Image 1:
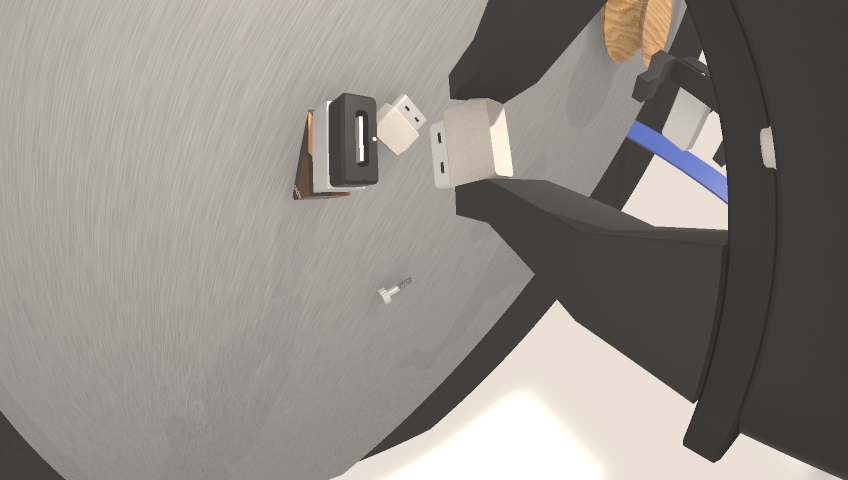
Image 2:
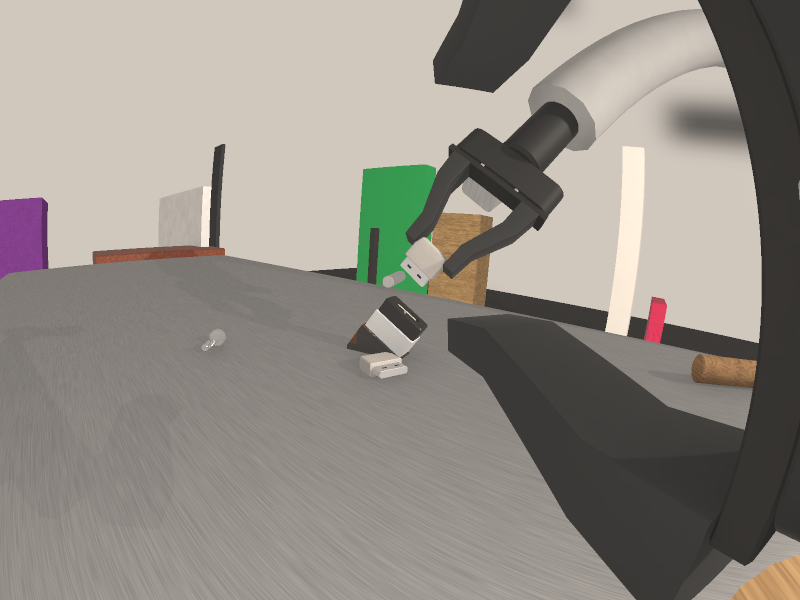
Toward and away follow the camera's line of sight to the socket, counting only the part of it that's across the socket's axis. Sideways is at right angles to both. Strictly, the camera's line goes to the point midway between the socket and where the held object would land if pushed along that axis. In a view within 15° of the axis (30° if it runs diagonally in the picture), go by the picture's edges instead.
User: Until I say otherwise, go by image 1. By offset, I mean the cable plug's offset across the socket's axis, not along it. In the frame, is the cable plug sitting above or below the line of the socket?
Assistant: Below
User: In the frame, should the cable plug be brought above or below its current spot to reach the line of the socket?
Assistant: Above
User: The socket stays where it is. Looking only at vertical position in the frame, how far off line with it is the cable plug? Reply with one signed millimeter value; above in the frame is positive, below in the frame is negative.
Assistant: -16.4 mm
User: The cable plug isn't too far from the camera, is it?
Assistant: Yes, it is.
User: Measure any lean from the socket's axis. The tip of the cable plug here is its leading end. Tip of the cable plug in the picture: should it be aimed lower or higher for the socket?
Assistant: higher
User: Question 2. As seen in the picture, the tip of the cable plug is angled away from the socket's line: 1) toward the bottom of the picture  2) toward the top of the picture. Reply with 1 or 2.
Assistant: 1
